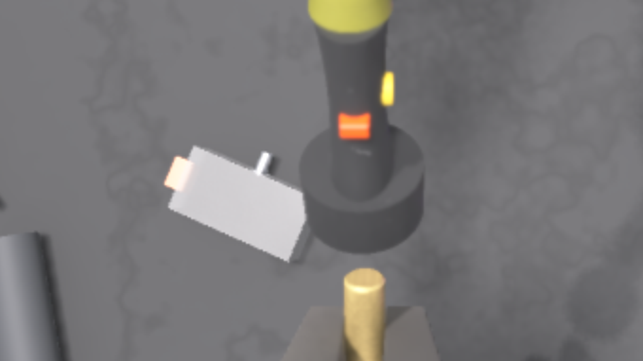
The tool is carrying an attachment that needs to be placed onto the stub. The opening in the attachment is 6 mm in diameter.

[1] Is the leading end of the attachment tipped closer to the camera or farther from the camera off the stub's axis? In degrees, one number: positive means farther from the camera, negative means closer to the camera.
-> 22

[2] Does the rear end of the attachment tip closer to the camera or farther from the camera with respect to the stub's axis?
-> Closer

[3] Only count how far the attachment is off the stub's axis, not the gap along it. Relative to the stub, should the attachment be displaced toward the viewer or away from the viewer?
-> Away from the viewer

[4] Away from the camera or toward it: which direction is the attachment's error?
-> Toward the camera.

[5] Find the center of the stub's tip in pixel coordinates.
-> [364, 278]

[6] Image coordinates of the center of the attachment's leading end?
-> [364, 207]

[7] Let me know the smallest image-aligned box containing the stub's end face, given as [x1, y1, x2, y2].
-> [343, 267, 384, 289]

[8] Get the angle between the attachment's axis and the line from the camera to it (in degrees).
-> 40

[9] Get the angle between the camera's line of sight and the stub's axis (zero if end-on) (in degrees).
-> 57

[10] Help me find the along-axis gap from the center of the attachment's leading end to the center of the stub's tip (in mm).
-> 13

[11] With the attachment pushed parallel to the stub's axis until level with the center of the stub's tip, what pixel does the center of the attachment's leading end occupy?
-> [365, 299]
